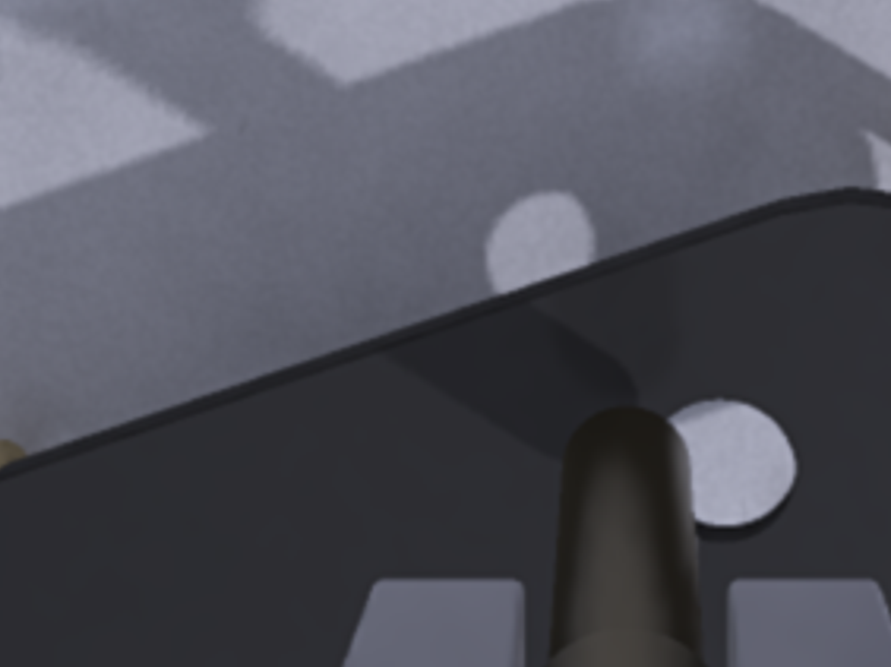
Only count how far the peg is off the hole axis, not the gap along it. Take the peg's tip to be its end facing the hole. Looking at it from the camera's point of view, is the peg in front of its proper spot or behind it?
front
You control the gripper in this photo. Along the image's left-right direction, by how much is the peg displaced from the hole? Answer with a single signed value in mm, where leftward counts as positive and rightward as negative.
+7 mm
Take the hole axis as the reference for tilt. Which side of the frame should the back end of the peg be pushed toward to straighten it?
Left
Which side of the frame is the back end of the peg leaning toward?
Right
